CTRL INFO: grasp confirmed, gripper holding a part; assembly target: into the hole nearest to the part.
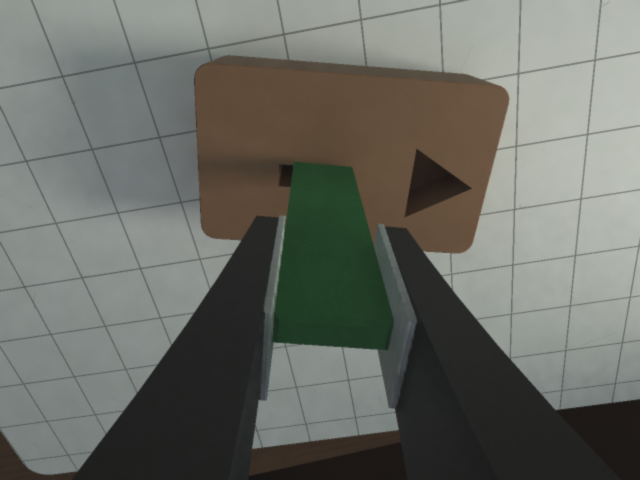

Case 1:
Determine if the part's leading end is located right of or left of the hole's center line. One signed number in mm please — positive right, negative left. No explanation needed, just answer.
+4
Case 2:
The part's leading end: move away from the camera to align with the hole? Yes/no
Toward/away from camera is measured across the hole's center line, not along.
Yes
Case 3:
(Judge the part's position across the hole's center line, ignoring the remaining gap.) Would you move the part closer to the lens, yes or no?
No
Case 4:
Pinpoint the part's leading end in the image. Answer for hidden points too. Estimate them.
(322, 172)
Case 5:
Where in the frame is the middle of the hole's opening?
(309, 177)
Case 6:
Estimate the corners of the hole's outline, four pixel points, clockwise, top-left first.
(279, 164), (341, 168), (339, 190), (278, 186)
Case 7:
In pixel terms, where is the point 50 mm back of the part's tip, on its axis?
(326, 236)
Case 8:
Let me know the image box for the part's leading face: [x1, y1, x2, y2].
[295, 163, 348, 180]
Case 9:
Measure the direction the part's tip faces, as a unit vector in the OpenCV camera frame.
[-0.01, -0.44, 0.90]
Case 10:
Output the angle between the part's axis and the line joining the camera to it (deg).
18°
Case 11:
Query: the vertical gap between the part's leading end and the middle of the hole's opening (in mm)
2 mm
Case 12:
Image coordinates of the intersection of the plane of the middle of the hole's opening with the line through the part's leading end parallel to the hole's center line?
(322, 170)
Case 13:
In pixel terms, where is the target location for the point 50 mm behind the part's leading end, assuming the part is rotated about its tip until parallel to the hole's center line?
(326, 236)
